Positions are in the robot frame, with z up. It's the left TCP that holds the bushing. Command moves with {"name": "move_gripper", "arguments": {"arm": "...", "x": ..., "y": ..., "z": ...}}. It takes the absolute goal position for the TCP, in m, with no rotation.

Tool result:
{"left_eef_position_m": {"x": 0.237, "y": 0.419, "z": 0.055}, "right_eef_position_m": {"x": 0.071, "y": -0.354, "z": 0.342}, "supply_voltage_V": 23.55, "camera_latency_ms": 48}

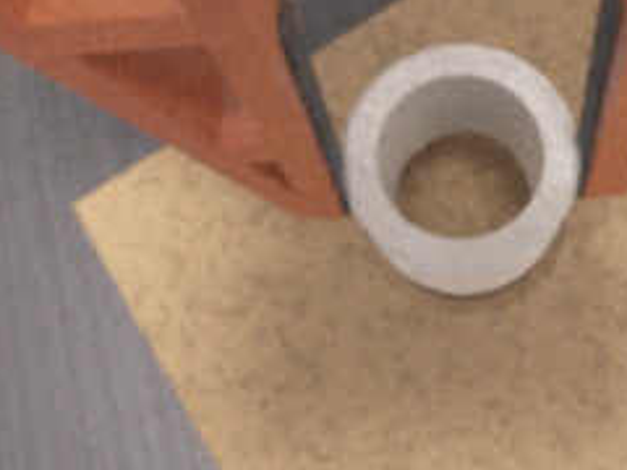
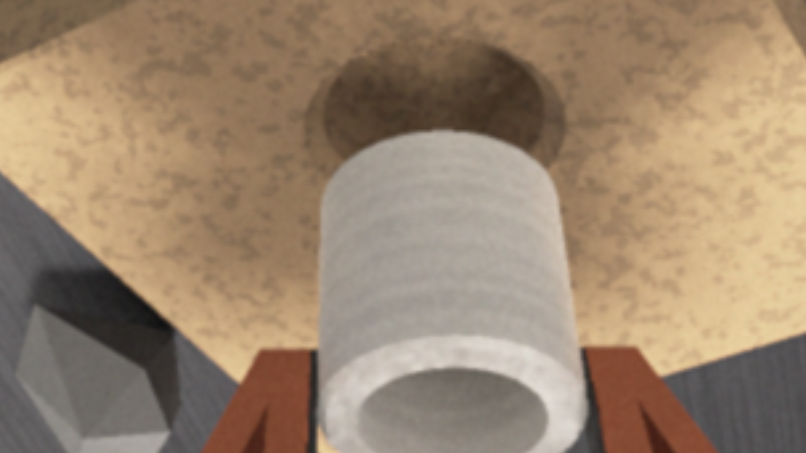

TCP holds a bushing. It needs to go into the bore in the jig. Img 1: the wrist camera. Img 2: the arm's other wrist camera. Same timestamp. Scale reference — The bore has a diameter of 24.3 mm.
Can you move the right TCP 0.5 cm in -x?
{"name": "move_gripper", "arguments": {"arm": "right", "x": 0.066, "y": -0.354, "z": 0.342}}
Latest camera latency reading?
48 ms
